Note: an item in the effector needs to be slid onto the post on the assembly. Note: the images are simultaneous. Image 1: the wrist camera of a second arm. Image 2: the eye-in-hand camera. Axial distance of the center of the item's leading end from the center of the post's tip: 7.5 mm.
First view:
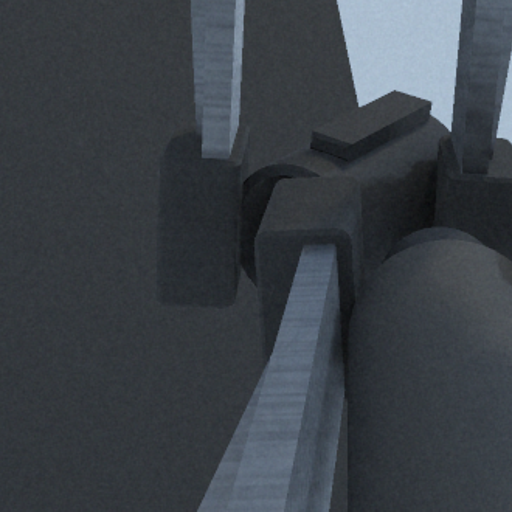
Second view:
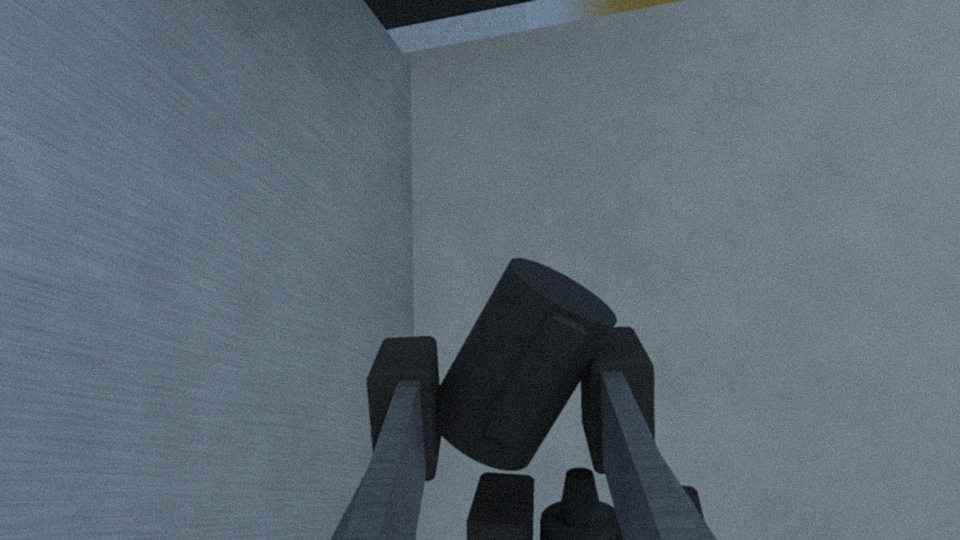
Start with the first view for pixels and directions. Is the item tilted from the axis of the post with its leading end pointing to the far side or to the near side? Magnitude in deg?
far side, 2 deg

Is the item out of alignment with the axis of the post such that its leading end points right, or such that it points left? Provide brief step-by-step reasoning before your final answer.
Leading end at (294, 240)
20 mm back along its center line: (373, 192)
If it were straight, that would be at (300, 192)
The difference has a component of 73.5 px right
At about 7.15 px/mm, that's 73.5 / 7.15 = 10.3 mm
Its rear end leans asin(10.3 / 20) = 31° that way, so its leading end points left
Answer: left

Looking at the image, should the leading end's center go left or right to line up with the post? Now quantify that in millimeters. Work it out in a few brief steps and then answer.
Leading end at (294, 240), post at (433, 259)
Gap along the axis ≈ 7.5 mm
Pushed straight on, it lands at (291, 261)
Its miss has a component of 142.5 px left
Scale that way ≈ 8.29 px/mm
Offset = 142.5 / 8.29 = 17.2 mm
Answer: right, 17.2 mm
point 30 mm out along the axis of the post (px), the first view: (421, 185)
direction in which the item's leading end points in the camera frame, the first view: [-0.49, 0.24, -0.84]
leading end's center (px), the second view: (479, 433)
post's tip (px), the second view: (579, 473)
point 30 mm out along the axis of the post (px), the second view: (575, 306)
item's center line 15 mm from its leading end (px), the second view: (520, 363)
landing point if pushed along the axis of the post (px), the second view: (481, 473)

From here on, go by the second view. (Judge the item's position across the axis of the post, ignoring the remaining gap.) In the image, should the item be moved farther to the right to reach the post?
Yes

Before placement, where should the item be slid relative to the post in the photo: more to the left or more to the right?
It should be slid more to the right.
